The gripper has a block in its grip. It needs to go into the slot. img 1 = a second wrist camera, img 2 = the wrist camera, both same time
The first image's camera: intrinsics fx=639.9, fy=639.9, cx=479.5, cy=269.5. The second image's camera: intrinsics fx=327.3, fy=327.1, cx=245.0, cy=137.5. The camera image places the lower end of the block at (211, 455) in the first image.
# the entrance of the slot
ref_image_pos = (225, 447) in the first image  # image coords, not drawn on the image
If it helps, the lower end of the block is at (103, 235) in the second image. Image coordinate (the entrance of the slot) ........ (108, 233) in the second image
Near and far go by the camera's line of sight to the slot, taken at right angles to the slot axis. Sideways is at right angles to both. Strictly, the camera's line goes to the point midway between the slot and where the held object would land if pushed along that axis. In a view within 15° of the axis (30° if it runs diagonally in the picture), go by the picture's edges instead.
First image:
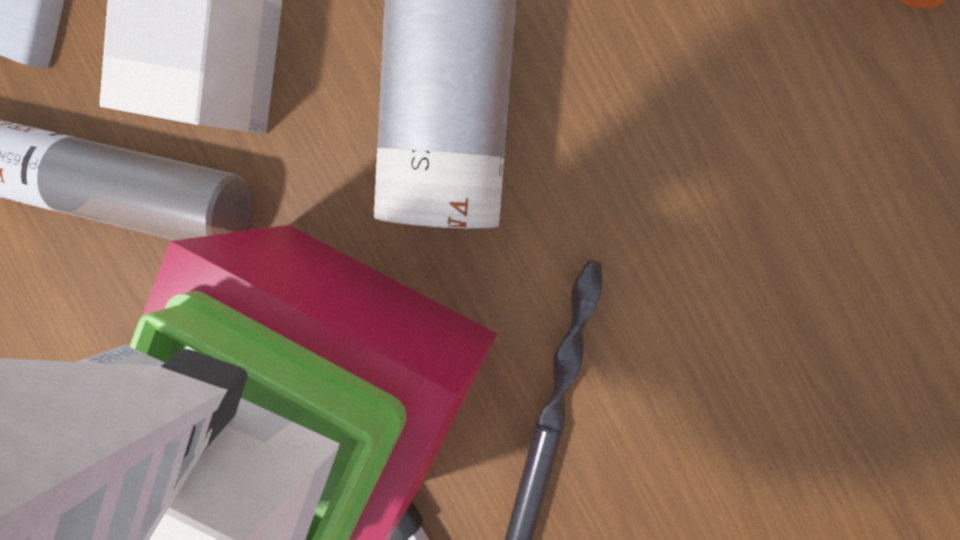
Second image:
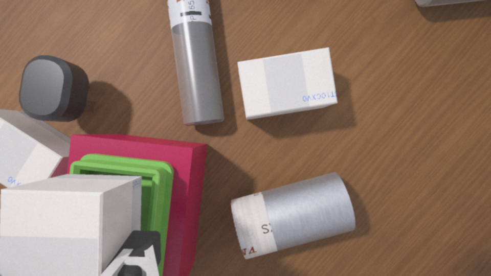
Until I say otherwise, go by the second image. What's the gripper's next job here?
Turn the block 5° clockwise, as seen from its back end. Then guide it straight in.
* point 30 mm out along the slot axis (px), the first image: (114, 526)
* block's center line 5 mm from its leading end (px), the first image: (195, 466)
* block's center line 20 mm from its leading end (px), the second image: (76, 255)
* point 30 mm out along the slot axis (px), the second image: (66, 264)
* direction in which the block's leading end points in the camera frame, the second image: [0.00, -0.02, 1.00]
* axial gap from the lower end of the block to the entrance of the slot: 4.0 mm
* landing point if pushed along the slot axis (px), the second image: (108, 232)
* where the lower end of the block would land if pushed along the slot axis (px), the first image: (223, 447)
